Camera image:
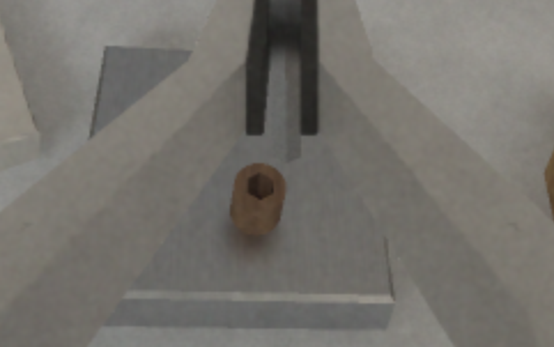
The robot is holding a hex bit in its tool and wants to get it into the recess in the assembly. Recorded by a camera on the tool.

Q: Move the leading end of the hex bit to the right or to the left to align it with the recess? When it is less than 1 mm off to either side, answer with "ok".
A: Left
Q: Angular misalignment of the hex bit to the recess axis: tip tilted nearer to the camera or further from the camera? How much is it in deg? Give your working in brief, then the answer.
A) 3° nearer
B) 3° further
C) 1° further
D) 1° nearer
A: If it were straight, the hex bit would be seen about 38° from end-on
It's seen about 41° from end-on
Its upper end leans 41 - 38 = 3° further from the camera, so its tip points nearer to the camera
So: A
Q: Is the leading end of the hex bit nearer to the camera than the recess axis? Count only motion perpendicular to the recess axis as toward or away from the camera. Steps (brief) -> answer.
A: Tip at (286, 151), recess at (260, 186)
Gap along the axis ≈ 22.3 mm
Pushed straight in, it lands at (269, 235)
Its miss has a component of 46.2 px nearer to the camera
Scale that way ≈ 5.08 px/mm
Offset = 46.2 / 5.08 = 9.1 mm
So: Yes
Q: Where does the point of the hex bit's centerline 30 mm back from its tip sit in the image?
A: (285, 6)
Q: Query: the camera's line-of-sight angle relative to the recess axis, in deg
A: 36°
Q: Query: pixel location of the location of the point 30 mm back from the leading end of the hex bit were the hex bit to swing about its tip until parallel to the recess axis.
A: (314, 17)
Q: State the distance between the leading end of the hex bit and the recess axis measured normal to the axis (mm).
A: 9.7 mm
